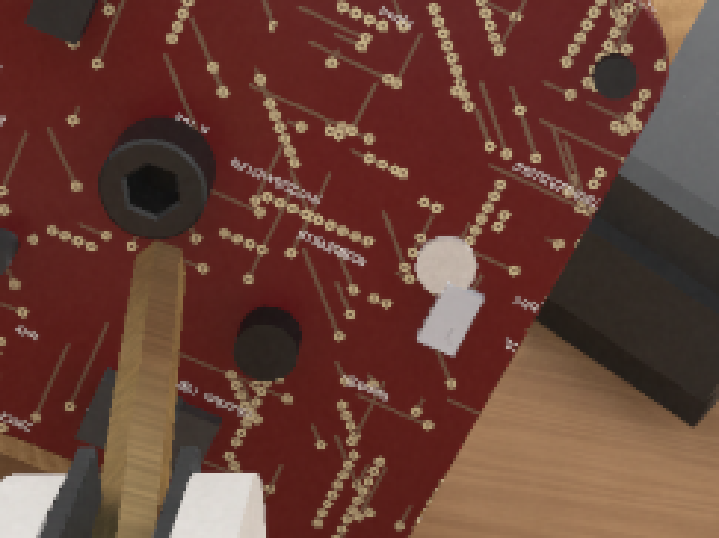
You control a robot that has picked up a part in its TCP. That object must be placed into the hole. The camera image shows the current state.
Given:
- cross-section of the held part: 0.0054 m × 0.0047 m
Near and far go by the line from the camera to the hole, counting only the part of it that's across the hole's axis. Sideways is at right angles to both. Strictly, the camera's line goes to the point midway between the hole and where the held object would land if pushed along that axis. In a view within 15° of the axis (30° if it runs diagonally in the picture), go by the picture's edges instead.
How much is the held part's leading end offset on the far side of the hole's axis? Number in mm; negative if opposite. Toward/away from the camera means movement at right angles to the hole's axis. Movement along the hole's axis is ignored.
2.6
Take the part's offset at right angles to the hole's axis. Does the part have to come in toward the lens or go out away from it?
in
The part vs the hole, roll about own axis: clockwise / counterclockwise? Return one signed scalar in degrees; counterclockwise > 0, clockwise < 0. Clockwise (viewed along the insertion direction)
3.2
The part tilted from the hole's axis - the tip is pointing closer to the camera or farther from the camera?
farther
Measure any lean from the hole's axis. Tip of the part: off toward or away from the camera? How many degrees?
Away, 5.4°
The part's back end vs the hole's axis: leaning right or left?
right
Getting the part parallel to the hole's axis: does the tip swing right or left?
right
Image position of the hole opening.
[151, 191]
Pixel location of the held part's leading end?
[161, 263]
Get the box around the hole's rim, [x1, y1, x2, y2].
[126, 166, 177, 215]
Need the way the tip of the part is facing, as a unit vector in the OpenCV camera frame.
[-0.14, -0.36, 0.92]
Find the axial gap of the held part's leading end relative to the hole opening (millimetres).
9.8
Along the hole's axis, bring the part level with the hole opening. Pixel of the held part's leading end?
[176, 225]
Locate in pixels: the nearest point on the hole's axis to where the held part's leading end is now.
[134, 227]
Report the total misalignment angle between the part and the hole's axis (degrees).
8.0
